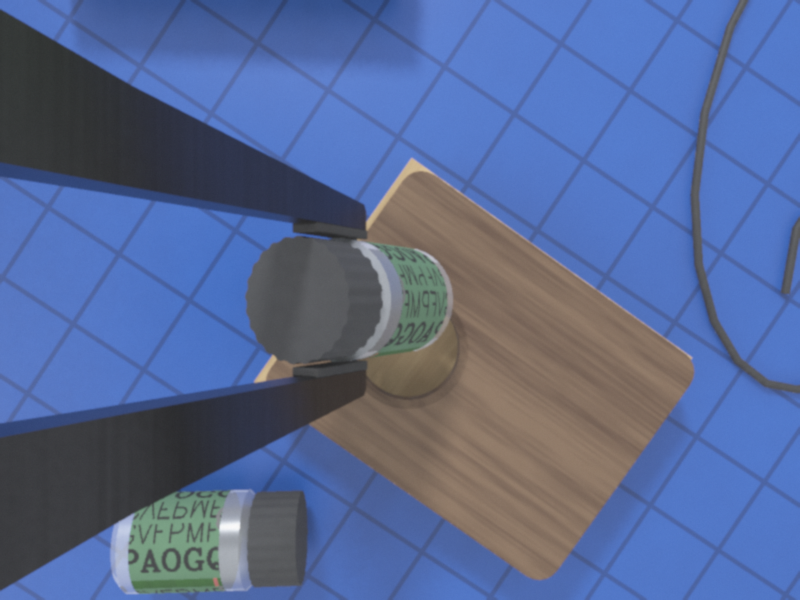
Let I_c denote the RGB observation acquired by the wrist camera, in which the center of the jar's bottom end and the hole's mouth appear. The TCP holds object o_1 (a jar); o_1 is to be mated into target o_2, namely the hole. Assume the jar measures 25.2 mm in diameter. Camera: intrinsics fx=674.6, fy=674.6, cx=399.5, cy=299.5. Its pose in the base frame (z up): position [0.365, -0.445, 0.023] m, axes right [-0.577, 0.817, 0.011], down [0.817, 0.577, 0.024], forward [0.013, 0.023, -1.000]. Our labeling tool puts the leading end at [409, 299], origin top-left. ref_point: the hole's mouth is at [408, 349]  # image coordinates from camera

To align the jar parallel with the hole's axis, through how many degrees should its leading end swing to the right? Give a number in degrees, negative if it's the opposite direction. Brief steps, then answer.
Leading end at [409, 299]
30 mm back along its center line: [342, 299]
If it were straight, that would be at [412, 303]
The difference has a component of 70.2 px to the left
At about 4.9 px/mm, that's 70.2 / 4.9 = 14.3 mm
Its back end leans asin(14.3 / 30) = 28° that way, so its leading end points to the right
Final answer: -28
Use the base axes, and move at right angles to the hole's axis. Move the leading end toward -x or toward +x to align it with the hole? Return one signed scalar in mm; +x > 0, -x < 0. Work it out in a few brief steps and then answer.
Move to the right ≈ 0.0 mm, along [-0.58, 0.82, 0.00]
Move toward the bottom of the picture ≈ 12.8 mm, along [0.82, 0.58, 0.00]
x: 0.0 × -0.58 + 12.8 × 0.82 = 10.5 mm
Final answer: +10.5
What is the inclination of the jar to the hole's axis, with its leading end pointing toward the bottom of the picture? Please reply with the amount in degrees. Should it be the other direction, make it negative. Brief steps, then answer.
Leading end at [409, 299]
30 mm back along its center line: [342, 299]
If it were straight, that would be at [412, 303]
The difference has a component of 3.1 px toward the top of the picture
At about 4.9 px/mm, that's 3.1 / 4.9 = 0.6 mm
Its back end leans asin(0.6 / 30) = 1° that way, so its leading end points toward the bottom of the picture
Final answer: +1
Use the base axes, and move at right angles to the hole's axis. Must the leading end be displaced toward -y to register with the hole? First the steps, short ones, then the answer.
Move to the right ≈ 0.0 mm, along [-0.58, 0.82, 0.00]
Move toward the bottom of the picture ≈ 12.8 mm, along [0.82, 0.58, 0.00]
y: 0.0 × 0.82 + 12.8 × 0.58 = 7.4 mm
Final answer: no
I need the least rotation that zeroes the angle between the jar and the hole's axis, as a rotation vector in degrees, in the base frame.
[-24, -15, 0]
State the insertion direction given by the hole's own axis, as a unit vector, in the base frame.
[0.00, 0.00, -1.00]
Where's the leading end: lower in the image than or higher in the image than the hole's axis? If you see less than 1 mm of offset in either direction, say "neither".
higher
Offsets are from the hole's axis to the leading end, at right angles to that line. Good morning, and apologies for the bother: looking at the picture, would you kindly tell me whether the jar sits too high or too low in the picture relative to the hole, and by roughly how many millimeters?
Too high, by 12.8 mm
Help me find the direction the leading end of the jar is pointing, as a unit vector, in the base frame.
[-0.26, 0.40, -0.88]
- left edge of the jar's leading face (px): [372, 300]
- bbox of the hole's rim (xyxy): [356, 297, 460, 401]
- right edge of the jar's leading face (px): [448, 299]
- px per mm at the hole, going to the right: 3.9
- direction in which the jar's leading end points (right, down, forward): [0.47, 0.00, 0.88]
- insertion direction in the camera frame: [-0.01, -0.02, 1.00]
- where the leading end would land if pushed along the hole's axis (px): [408, 299]
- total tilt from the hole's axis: 29 degrees
